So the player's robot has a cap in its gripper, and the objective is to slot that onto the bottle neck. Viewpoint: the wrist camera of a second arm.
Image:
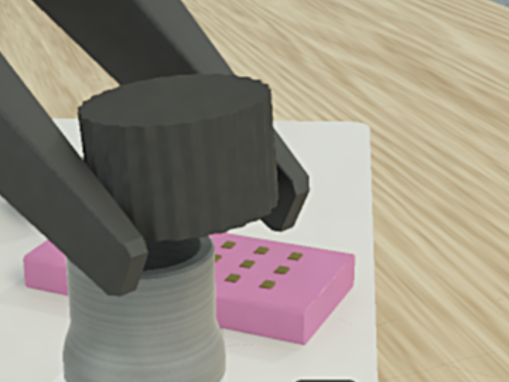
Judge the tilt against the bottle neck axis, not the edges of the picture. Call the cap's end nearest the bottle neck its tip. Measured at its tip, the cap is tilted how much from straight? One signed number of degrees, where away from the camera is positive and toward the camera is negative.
-1.9°

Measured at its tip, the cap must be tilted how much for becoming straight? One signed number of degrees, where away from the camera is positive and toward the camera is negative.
+1.9°

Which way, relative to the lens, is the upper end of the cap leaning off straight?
Away from the lens

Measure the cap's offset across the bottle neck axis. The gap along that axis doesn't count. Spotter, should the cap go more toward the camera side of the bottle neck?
No

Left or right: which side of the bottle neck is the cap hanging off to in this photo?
right

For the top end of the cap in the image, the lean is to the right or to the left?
left
